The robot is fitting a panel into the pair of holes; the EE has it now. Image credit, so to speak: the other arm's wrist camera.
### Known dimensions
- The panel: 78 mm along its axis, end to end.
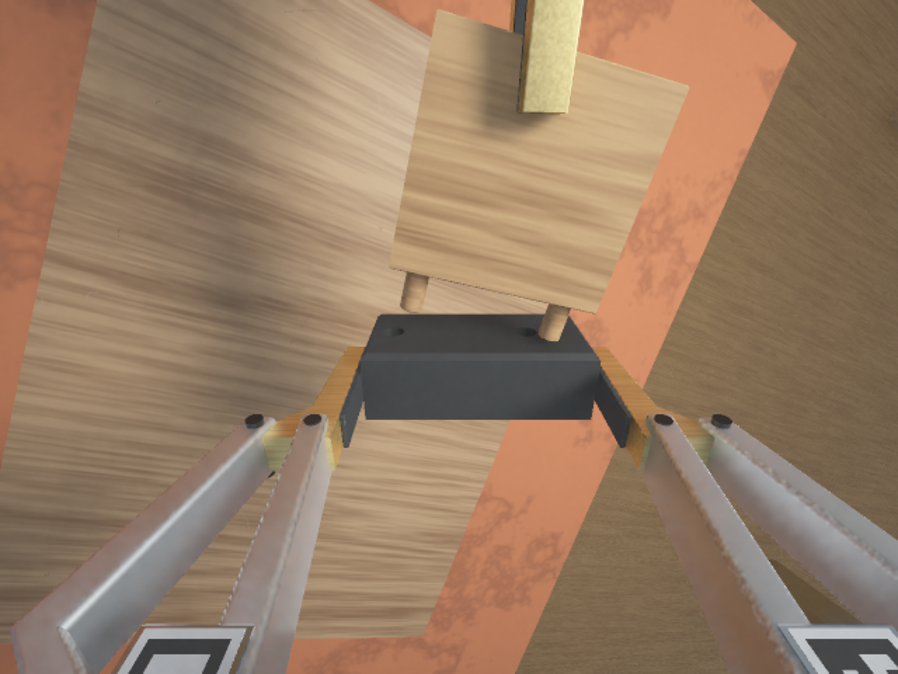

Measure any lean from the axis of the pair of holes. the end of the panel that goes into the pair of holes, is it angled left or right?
left

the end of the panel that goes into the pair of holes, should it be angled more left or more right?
right

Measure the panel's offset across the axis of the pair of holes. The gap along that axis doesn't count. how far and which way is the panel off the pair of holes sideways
7.1 mm right

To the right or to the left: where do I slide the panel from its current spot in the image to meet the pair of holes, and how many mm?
To the left, 7.1 mm

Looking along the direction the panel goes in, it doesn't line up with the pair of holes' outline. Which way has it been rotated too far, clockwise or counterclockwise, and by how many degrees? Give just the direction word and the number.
counterclockwise 2

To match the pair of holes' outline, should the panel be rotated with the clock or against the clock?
with

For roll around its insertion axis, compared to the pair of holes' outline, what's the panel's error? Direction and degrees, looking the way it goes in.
Counterclockwise 2°

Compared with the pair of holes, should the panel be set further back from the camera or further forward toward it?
Further back
